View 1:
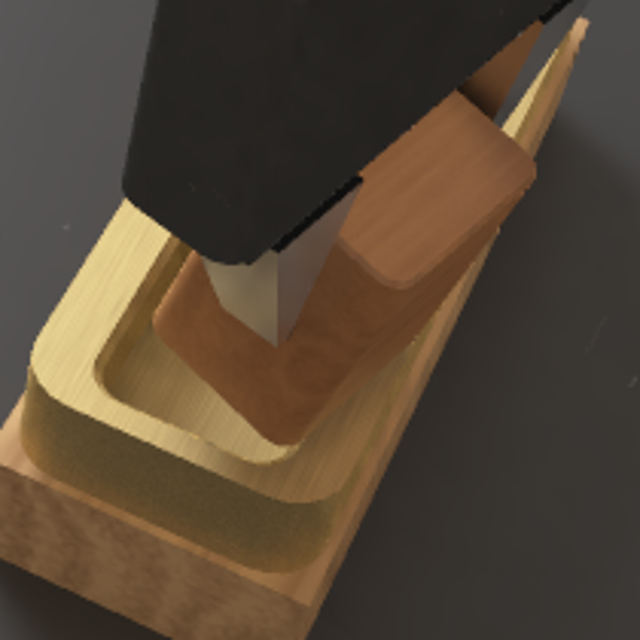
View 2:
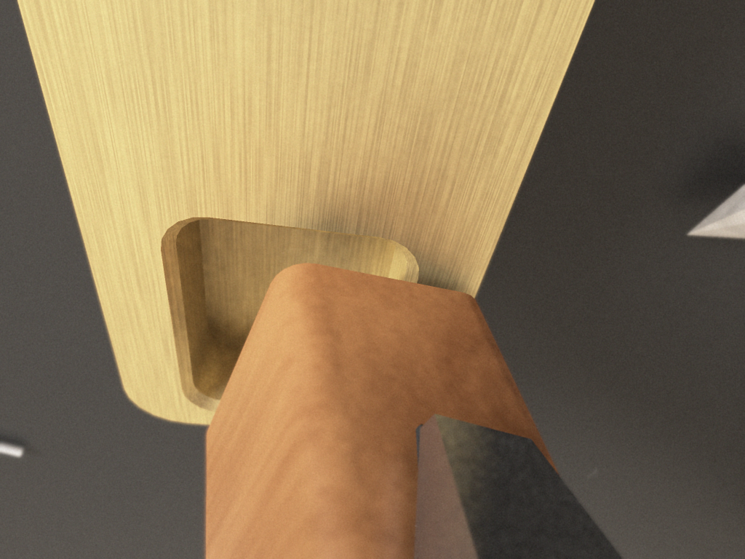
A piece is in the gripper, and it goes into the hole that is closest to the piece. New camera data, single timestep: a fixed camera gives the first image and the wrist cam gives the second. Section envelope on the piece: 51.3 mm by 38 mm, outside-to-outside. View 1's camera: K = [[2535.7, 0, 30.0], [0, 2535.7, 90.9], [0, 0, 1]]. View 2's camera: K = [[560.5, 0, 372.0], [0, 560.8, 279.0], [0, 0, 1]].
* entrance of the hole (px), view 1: (235, 331)
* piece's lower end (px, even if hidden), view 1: (286, 326)
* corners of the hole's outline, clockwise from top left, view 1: (196, 208), (371, 283), (278, 466), (92, 382)
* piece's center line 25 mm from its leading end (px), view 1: (335, 255)
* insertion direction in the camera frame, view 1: [-0.11, 0.69, 0.72]
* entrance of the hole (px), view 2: (287, 339)
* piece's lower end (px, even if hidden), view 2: (334, 372)
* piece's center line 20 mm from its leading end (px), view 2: (354, 470)
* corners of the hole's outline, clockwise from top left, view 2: (169, 222), (414, 250), (368, 420), (193, 405)
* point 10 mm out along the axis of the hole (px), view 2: (281, 381)
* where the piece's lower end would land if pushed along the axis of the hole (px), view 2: (336, 342)
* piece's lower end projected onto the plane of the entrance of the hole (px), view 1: (280, 349)

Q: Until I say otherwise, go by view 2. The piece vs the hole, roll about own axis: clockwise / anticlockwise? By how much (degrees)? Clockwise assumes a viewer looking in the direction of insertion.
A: 16.1° clockwise

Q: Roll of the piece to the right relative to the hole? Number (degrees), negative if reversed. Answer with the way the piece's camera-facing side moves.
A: 16.1

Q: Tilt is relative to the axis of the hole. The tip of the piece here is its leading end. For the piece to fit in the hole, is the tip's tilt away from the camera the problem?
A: Yes

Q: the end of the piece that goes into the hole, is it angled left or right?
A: left

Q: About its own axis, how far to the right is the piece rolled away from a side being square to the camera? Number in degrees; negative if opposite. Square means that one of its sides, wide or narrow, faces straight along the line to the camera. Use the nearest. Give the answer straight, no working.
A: 28.9

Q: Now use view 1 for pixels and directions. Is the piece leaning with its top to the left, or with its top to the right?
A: Top to the right
